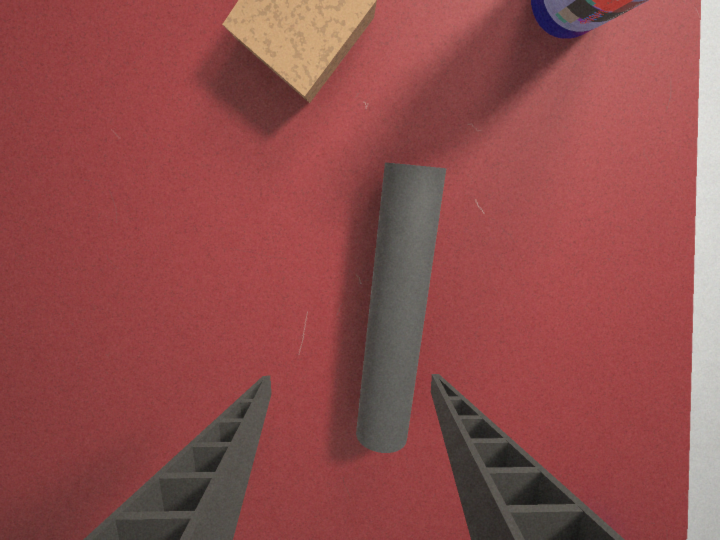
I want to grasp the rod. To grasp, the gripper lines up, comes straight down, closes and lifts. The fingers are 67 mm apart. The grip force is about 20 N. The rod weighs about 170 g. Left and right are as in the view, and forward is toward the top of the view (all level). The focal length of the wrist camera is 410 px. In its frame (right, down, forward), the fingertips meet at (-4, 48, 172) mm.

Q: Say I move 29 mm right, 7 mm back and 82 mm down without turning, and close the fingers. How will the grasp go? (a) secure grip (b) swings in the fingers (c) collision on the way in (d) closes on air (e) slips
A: e

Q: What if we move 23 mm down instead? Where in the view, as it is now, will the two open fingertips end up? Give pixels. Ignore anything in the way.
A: (280, 358) and (421, 356)

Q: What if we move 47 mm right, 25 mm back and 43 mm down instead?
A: (376, 381) and (499, 379)

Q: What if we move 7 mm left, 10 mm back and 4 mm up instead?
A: (254, 410) and (416, 408)

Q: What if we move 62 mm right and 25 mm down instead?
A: (411, 355) and (550, 354)

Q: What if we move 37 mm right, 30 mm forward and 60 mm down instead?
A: (357, 276) and (480, 275)

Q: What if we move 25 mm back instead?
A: (274, 436) and (428, 434)

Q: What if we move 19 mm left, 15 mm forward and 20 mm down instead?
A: (234, 331) and (382, 330)

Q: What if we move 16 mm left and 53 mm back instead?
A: (242, 489) and (390, 486)
